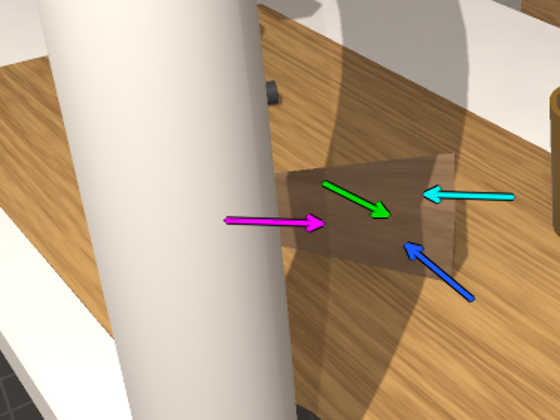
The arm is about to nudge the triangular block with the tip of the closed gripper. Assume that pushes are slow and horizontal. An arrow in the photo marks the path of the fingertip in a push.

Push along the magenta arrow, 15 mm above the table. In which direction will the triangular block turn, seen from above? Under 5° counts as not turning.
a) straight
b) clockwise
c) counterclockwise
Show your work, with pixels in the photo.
The push goes from (227, 220) to (320, 223).
In the photo, it goes mostly right.
The center of mass is at (390, 213). Projected to the push's height, it's at (389, 225).
The push's line passes through the center of mass.
Pushing right, through the center of mass, slides it with almost no turn.
Answer: a
